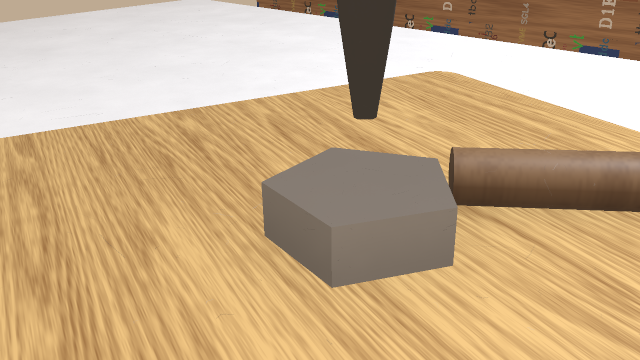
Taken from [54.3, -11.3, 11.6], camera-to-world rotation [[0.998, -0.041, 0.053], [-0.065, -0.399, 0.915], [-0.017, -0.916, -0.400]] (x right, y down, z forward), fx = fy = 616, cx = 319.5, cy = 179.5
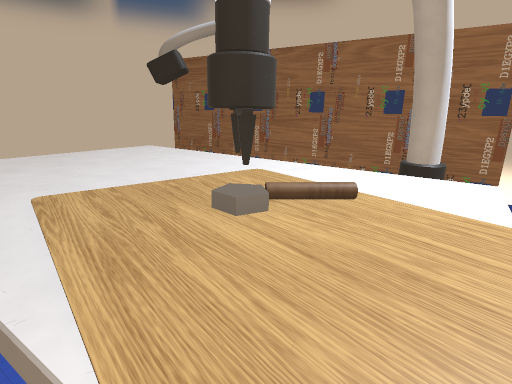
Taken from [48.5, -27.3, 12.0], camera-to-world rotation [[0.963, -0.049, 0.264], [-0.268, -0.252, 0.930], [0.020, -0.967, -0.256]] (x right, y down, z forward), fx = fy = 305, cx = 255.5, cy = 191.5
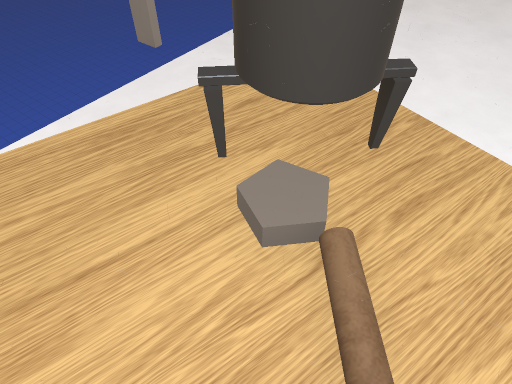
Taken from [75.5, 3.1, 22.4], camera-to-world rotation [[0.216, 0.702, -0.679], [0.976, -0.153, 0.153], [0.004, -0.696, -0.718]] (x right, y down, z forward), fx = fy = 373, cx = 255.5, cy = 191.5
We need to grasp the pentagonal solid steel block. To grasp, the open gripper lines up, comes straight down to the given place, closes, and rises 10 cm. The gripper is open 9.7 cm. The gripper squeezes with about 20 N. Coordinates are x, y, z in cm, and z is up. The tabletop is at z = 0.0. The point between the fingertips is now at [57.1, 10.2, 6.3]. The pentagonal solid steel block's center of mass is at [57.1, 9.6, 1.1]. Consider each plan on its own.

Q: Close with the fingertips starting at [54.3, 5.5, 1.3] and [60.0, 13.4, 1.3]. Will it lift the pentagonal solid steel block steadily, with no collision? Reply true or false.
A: true

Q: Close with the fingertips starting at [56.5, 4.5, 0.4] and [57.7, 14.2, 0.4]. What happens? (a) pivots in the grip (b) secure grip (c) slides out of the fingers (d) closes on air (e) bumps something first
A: b

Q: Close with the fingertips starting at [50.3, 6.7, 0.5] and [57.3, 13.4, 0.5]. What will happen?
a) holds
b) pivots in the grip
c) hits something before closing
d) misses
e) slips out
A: e

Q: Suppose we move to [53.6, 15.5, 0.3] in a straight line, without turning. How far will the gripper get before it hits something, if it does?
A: About 5.8 cm

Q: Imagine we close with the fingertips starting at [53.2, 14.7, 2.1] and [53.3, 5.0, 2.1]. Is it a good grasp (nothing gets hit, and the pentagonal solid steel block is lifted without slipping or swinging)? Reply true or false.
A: false

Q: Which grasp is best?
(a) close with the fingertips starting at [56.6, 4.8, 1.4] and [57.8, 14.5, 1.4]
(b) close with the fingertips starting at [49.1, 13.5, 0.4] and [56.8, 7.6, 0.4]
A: (a)

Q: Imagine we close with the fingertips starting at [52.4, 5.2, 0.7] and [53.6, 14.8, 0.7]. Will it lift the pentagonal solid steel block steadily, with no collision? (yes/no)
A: no

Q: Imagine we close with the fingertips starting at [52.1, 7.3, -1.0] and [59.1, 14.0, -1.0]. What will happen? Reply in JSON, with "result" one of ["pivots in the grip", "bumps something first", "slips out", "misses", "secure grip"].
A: {"result": "bumps something first"}

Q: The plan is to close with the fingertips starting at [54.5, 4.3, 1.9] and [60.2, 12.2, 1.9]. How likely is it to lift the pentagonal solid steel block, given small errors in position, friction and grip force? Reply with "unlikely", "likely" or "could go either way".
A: could go either way

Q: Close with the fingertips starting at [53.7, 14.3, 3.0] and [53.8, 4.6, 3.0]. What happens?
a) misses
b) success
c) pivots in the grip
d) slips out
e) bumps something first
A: a

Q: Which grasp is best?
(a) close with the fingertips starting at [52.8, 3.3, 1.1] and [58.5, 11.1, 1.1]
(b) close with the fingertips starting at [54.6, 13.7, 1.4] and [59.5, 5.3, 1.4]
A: (b)
